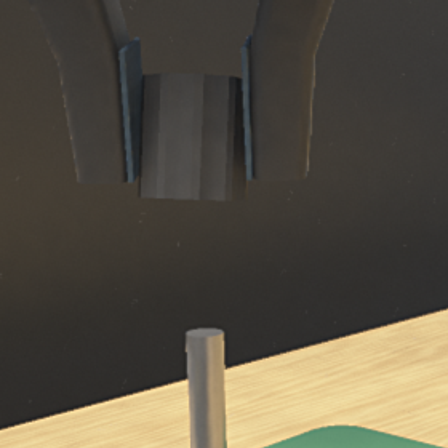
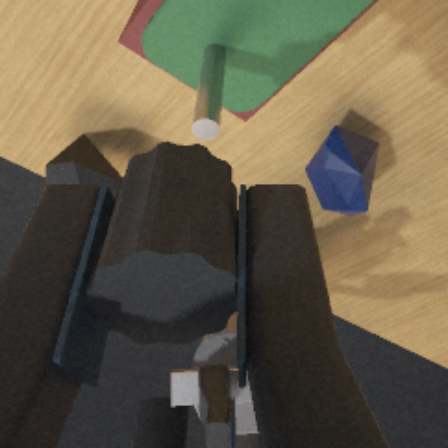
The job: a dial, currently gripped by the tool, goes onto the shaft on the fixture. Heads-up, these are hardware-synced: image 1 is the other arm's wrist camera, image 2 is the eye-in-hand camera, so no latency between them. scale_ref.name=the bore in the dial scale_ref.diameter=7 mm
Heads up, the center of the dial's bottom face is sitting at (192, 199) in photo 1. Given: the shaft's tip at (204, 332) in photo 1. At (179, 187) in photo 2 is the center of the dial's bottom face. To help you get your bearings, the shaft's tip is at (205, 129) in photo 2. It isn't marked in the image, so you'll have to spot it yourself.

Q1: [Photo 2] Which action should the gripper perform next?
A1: Swing the dial's rear end 8 degrees away from the camera, pivoting on its leading end. Move the dial 4 mm right and 7 mm away from the camera. Then push it straight on.
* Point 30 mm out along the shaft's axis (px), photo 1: (199, 168)
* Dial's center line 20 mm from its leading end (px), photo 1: (196, 90)
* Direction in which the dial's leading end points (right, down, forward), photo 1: [-0.04, 1.00, 0.02]
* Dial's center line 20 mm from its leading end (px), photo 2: (167, 287)
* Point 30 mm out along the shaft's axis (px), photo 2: (192, 242)
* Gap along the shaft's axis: 24 mm
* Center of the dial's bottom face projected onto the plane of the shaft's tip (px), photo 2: (193, 105)
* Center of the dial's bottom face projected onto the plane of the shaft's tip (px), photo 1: (196, 323)
